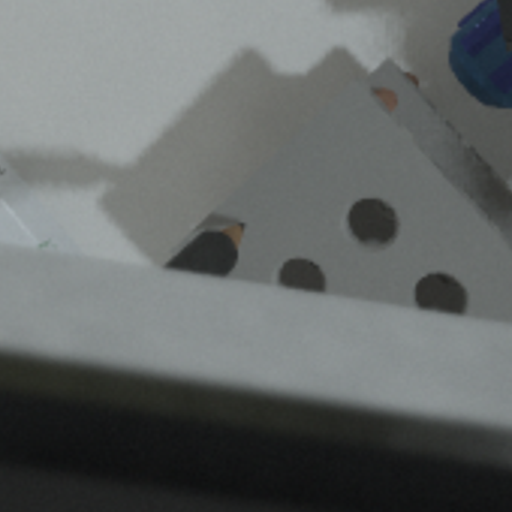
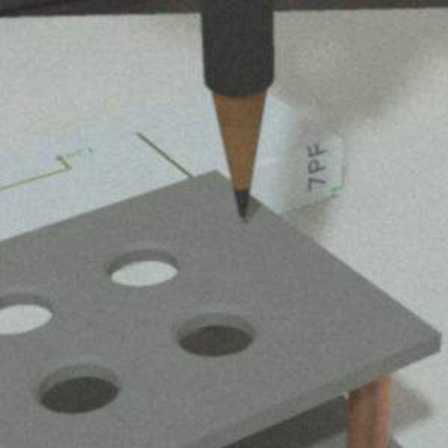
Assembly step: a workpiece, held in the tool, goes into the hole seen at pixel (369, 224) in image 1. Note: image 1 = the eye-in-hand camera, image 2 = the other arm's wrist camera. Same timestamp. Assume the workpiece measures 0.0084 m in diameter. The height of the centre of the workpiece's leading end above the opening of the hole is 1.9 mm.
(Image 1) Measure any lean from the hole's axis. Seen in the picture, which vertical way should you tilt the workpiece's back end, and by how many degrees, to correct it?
Down, 2°
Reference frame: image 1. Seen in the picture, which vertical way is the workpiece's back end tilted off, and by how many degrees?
Up, 2°
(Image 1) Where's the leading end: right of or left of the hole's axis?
Left
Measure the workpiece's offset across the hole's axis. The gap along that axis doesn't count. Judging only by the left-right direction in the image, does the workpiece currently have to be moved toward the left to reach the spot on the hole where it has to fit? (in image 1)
No
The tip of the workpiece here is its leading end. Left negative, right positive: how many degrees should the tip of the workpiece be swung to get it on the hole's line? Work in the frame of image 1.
6°
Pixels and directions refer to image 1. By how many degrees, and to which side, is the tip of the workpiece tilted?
6° to the left
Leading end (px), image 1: (243, 224)
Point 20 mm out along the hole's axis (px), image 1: (337, 257)
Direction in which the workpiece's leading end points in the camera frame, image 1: [0.40, -0.32, 0.86]
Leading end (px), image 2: (242, 215)
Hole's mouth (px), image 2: (215, 329)
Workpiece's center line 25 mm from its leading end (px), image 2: (237, 39)
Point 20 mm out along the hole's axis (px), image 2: (206, 174)
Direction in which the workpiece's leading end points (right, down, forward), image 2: [0.06, 0.74, 0.67]
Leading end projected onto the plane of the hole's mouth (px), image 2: (243, 228)
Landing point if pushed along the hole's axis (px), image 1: (246, 222)
